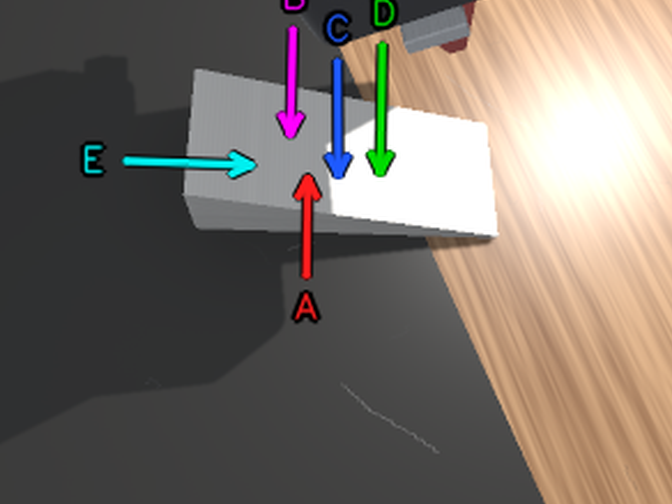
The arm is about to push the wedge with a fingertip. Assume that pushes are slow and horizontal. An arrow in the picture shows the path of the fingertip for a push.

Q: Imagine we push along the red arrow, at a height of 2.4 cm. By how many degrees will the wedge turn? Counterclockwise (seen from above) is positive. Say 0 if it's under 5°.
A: 0
